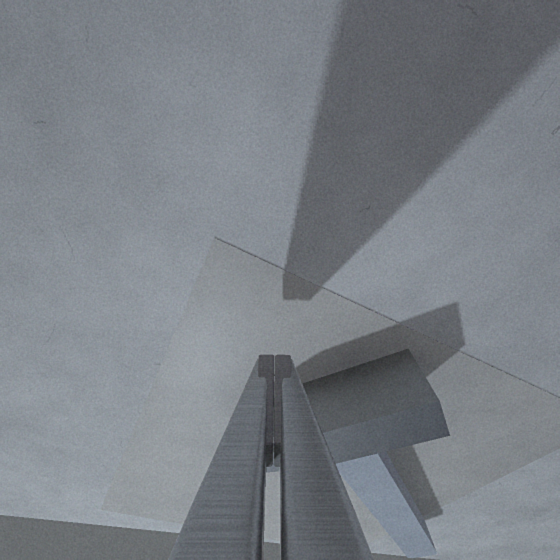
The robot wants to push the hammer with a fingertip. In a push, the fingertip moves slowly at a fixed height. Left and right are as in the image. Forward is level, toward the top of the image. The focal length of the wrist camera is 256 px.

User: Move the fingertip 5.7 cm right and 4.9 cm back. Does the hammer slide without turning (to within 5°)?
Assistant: No

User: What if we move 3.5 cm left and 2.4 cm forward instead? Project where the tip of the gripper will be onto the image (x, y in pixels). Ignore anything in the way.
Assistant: (176, 320)

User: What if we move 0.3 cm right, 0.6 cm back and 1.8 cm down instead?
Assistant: (282, 344)

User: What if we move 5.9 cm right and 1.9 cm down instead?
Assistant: (398, 334)
